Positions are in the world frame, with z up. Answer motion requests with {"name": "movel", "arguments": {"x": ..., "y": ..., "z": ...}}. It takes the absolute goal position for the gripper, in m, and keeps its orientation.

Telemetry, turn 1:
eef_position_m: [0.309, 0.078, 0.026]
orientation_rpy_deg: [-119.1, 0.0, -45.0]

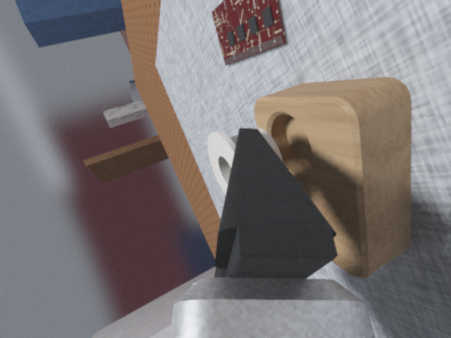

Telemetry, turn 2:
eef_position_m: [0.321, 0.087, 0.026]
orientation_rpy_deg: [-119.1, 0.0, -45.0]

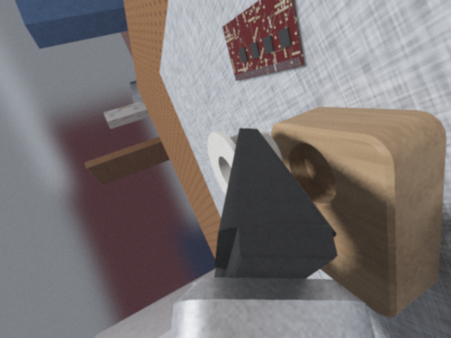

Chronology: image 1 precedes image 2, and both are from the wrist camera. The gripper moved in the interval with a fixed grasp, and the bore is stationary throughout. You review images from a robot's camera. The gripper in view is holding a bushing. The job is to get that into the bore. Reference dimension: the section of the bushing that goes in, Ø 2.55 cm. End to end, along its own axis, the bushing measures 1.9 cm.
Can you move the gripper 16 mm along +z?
{"name": "movel", "arguments": {"x": 0.321, "y": 0.087, "z": 0.042}}
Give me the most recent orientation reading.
[-119.1, 0.0, -45.0]
